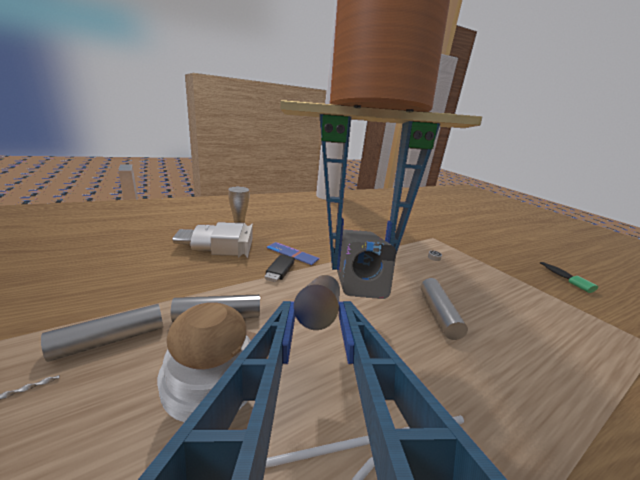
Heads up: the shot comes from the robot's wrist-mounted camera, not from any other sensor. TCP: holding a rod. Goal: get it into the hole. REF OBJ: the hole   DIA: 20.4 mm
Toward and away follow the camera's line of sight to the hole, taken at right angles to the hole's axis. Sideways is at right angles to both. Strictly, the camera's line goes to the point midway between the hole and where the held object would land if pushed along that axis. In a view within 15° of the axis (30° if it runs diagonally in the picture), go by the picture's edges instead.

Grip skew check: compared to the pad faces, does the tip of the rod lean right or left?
right
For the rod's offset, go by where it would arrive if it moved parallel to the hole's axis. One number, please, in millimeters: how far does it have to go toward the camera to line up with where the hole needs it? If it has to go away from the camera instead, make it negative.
+4.5 mm
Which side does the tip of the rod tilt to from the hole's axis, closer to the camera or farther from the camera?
farther
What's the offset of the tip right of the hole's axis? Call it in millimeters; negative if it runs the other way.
-32.6
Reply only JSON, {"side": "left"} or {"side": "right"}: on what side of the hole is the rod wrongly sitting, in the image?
{"side": "left"}
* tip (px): (325, 289)
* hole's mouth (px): (367, 265)
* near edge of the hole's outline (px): (362, 251)
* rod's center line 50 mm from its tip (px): (319, 300)
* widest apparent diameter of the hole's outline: 30 px
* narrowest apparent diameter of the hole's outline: 29 px
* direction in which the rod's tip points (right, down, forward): [0.08, 0.06, 1.00]
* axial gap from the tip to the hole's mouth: 2.5 mm
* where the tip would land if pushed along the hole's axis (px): (325, 288)
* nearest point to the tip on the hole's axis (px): (368, 266)
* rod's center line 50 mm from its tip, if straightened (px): (328, 321)
